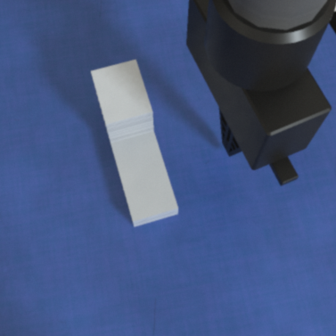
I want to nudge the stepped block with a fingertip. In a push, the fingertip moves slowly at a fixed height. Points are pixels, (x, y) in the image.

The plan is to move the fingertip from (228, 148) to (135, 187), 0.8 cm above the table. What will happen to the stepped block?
It slides, and turns clockwise by about 25° (seen from above).
